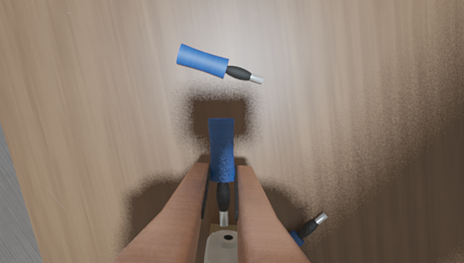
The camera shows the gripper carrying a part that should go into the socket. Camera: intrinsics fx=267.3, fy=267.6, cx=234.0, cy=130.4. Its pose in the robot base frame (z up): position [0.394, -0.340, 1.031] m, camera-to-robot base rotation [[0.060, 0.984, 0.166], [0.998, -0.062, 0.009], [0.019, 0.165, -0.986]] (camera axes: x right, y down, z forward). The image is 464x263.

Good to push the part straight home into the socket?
Not yet. Tilt the part's tail end 5.6° to the right, pivoting on its tip. Move the part 2.3 mm to the right and 1.4 mm nearer to the camera. Then guide it straight in.
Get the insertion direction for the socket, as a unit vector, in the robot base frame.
[0.99, -0.13, 0.00]
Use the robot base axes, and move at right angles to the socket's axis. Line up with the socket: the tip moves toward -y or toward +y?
+y
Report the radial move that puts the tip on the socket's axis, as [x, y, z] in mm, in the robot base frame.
[0.3, 2.2, 1.4]
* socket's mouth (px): (228, 237)
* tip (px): (224, 224)
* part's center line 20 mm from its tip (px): (222, 182)
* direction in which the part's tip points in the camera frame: [0.02, 0.99, 0.17]
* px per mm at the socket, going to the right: 2.2
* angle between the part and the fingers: 100.0°
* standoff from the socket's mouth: 5.1 mm
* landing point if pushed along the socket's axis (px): (223, 235)
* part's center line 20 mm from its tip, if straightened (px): (227, 182)
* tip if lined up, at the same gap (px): (229, 226)
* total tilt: 5.6°
